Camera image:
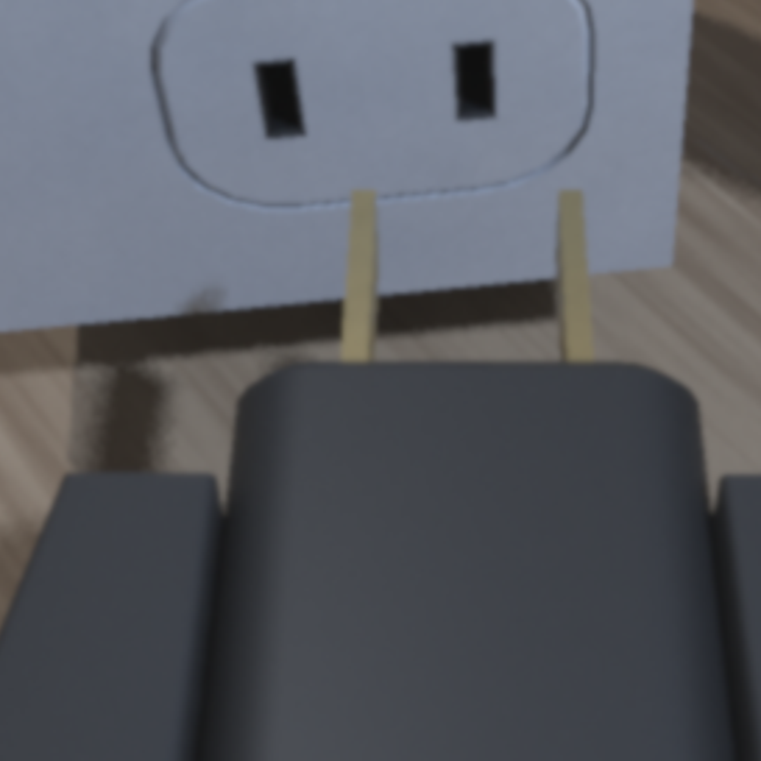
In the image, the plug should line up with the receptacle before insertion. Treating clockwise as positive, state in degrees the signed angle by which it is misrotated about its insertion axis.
+2°
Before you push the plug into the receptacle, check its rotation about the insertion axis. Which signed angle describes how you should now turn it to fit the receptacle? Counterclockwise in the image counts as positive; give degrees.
+2°
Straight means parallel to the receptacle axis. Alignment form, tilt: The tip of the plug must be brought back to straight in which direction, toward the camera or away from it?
The tip must be brought back 2° toward the camera.
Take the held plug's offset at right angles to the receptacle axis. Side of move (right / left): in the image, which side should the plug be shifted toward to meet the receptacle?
Left
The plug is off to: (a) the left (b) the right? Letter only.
b
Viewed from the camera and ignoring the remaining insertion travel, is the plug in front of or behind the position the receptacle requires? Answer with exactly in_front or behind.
behind
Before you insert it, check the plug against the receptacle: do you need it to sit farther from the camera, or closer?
Closer
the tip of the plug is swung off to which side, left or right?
right
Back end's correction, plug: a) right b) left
a
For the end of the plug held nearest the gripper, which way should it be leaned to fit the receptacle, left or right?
right
